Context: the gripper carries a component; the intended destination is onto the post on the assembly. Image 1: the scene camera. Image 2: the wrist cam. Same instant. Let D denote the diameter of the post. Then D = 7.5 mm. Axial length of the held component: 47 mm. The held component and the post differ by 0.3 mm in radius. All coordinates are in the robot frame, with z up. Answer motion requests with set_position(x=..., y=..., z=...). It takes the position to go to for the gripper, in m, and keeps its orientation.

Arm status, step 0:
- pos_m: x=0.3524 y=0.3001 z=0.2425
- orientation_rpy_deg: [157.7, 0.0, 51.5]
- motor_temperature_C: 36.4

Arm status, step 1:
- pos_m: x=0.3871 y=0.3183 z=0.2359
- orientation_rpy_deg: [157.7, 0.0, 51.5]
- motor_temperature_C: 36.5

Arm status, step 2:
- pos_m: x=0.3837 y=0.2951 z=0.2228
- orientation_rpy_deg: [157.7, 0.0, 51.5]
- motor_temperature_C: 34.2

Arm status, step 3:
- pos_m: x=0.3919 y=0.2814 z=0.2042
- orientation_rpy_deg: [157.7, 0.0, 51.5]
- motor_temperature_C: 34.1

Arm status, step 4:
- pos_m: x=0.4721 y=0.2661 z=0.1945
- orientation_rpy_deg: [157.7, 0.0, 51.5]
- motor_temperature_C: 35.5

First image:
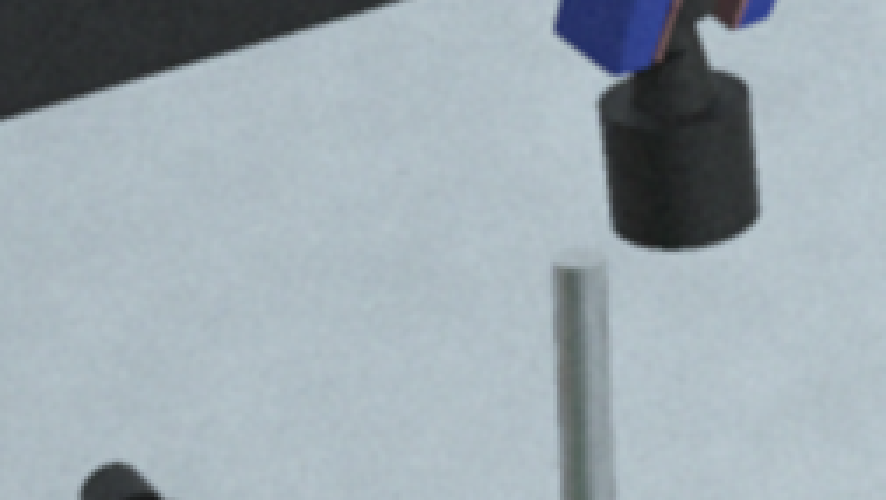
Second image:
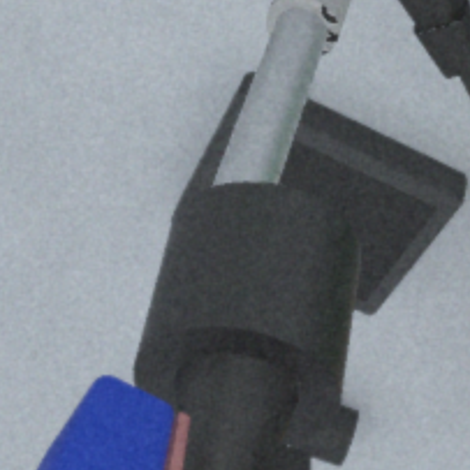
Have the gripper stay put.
set_position(x=0.4721, y=0.2661, z=0.1945)
